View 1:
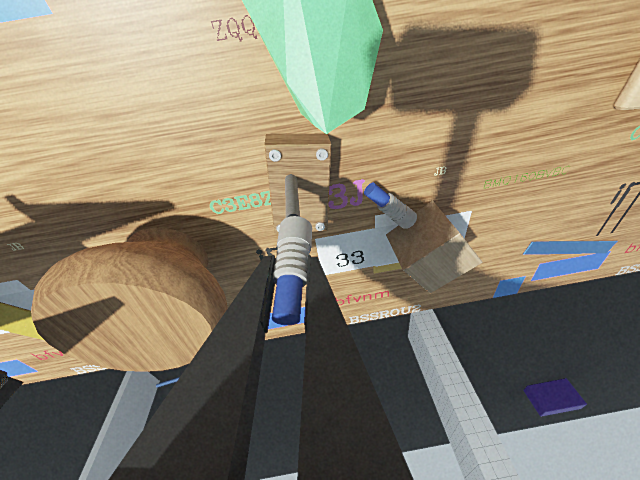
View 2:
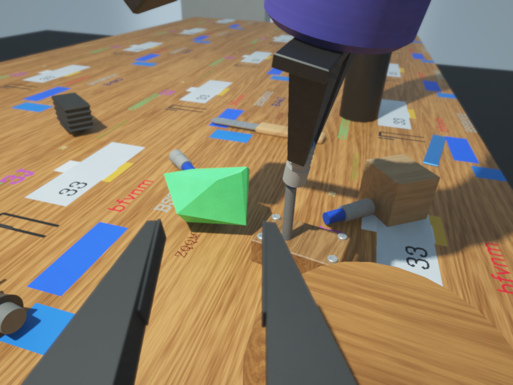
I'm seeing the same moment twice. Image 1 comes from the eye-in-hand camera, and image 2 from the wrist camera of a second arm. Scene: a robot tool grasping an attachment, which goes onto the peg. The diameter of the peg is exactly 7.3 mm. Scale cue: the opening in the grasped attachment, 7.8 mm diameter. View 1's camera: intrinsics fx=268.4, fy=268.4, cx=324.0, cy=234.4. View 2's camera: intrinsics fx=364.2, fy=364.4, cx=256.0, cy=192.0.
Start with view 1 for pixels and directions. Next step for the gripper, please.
Tilt the attachment's rear end 7° right and 10° towards the camera, pivoting on its leading end. Shift the attachment 1.3 mm left and 1.1 mm towards the camera. Then slide it straight on.
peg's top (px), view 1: (293, 219)
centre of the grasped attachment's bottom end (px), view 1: (296, 227)
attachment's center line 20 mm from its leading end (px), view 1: (292, 261)
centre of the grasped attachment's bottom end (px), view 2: (294, 180)
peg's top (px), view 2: (291, 186)
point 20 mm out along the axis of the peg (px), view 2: (293, 159)
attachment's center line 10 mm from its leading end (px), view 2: (297, 168)
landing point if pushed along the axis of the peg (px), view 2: (293, 186)
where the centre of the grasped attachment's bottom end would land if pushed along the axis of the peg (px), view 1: (295, 221)
